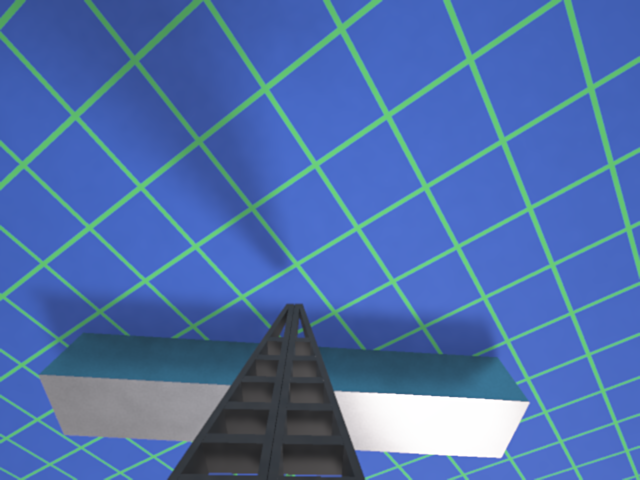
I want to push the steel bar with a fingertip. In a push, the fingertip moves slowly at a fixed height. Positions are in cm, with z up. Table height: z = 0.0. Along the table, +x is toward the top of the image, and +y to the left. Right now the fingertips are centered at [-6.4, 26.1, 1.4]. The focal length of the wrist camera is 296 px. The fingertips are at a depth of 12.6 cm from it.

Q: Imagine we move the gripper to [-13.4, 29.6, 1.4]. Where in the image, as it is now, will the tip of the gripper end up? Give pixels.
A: [231, 416]

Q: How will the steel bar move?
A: It slides, and turns counterclockwise by about 20° (seen from above).
